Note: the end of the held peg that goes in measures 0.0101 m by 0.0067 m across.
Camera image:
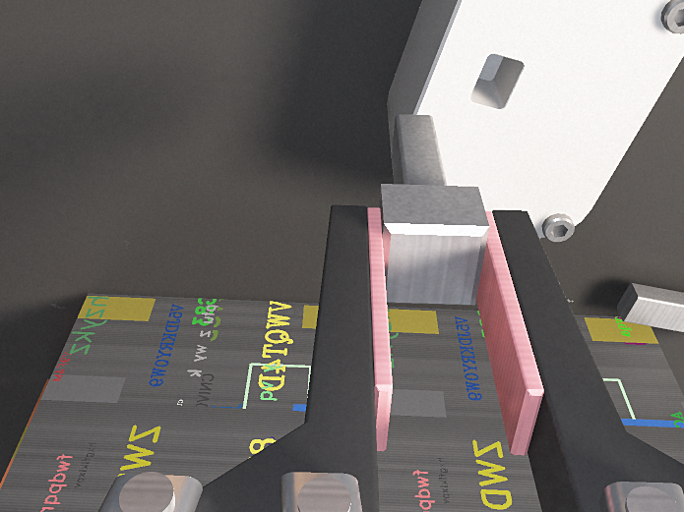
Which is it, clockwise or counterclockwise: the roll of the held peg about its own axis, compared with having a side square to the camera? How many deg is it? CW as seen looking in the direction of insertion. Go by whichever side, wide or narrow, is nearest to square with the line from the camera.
13 deg clockwise
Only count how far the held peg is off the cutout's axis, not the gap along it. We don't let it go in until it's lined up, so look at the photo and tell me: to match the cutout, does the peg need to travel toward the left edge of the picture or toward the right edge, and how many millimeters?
Toward the right edge, 17.7 mm
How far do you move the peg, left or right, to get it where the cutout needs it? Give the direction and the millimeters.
17.7 mm right
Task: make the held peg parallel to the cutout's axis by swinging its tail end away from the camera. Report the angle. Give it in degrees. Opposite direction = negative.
0
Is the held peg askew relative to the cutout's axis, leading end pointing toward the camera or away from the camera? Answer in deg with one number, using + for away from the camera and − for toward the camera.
0
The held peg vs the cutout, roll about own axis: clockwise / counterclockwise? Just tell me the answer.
Counterclockwise
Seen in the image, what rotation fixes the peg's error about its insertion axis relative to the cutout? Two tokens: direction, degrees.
clockwise 14
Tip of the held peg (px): [411, 139]
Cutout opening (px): [496, 82]
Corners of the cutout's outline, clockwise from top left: [489, 52], [525, 63], [502, 110], [468, 101]
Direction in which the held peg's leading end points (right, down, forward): [0.02, -0.56, 0.83]
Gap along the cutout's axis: 18.5 mm
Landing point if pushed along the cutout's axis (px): [405, 94]
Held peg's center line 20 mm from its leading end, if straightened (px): [420, 202]
